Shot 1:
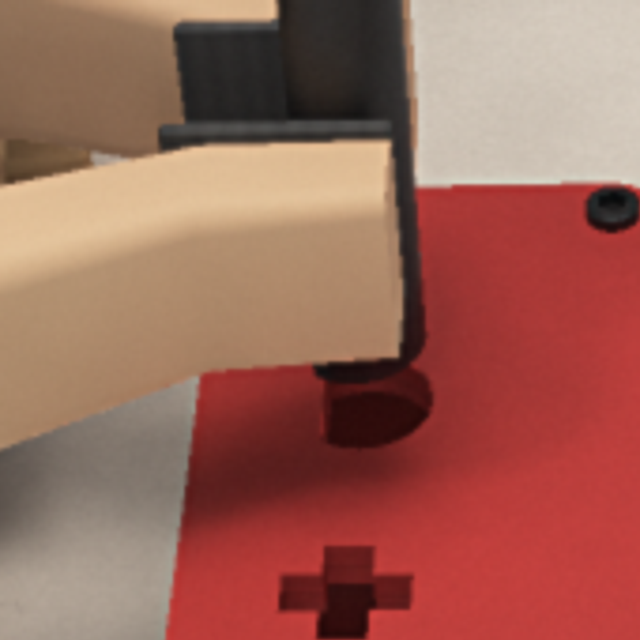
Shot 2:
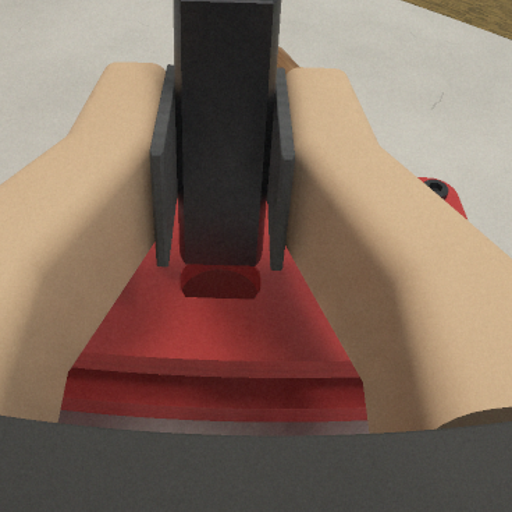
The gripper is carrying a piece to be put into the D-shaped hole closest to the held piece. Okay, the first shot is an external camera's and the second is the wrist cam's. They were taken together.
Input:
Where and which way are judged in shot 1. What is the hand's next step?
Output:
It's lined up and straight, so push it straight in.
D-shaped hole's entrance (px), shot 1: (363, 400)
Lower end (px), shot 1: (357, 340)
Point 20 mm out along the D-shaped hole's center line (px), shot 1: (349, 244)
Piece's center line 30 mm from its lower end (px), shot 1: (335, 92)
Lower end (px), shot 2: (221, 249)
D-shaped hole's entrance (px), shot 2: (220, 279)
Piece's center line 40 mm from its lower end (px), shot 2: (226, 35)
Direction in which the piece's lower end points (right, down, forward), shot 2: [-0.02, 0.85, 0.52]
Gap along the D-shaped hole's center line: 8 mm
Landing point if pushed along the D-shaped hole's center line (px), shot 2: (220, 280)
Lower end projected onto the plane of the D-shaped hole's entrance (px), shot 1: (363, 400)
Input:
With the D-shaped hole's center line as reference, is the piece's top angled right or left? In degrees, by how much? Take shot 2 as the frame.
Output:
0°
